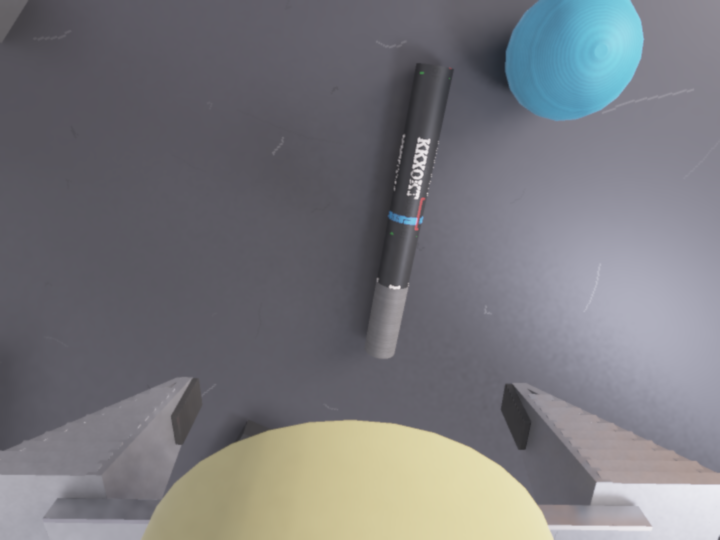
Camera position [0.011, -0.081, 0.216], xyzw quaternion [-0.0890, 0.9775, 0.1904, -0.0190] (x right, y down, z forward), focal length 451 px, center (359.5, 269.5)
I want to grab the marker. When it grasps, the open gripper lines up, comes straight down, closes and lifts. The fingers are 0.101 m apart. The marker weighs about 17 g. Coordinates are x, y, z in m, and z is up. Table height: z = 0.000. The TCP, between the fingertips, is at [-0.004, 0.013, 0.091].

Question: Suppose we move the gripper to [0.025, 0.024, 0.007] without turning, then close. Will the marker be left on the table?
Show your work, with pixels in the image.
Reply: Open fingertips: [195, 298] and [392, 301]
Their height above the table: 0.007 m
Way in: a finger hits the marker at [395, 300].
Answer: Yes.
